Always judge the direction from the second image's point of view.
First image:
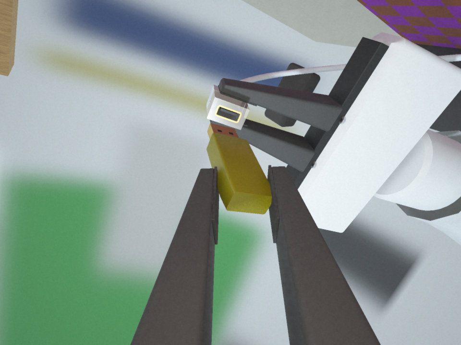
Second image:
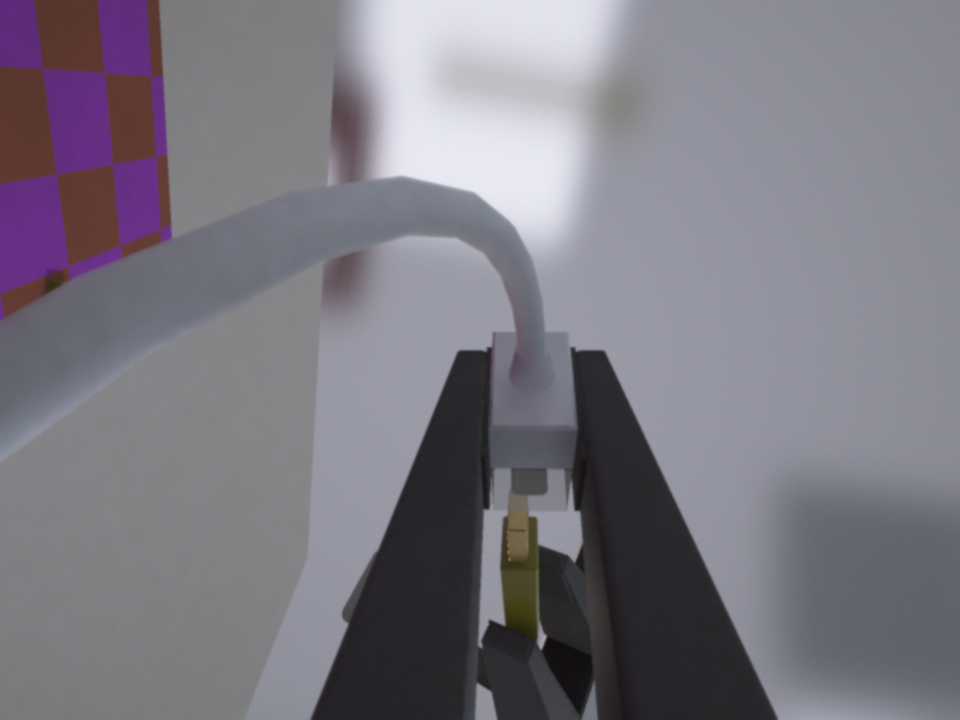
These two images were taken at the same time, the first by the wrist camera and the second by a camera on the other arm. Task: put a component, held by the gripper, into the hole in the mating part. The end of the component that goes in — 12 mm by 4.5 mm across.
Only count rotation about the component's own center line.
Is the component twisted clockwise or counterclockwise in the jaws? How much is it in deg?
counterclockwise, 23°
